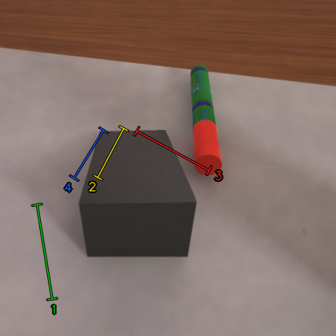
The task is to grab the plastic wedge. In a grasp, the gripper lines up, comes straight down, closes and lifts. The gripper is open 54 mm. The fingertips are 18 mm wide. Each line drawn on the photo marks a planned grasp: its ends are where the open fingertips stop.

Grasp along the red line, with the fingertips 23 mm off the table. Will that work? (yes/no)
no
